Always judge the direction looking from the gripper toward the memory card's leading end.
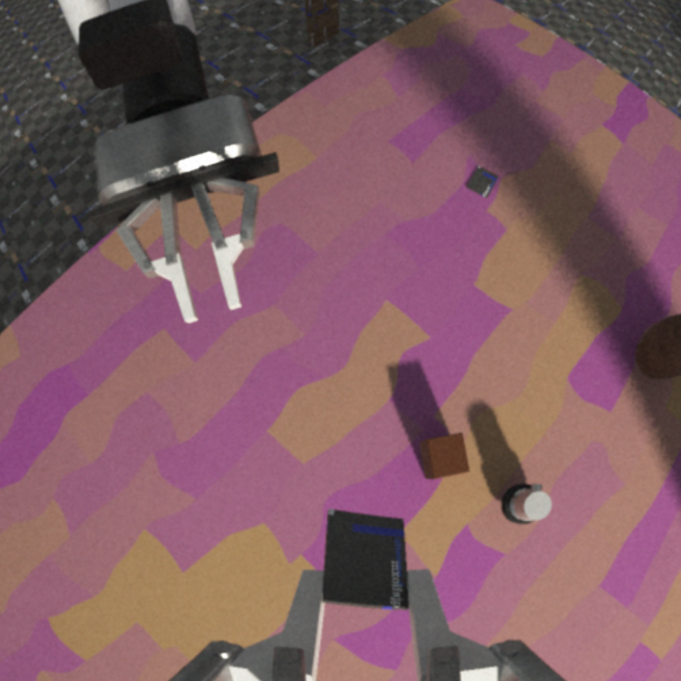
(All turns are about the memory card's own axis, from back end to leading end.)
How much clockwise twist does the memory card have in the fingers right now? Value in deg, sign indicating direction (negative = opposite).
15
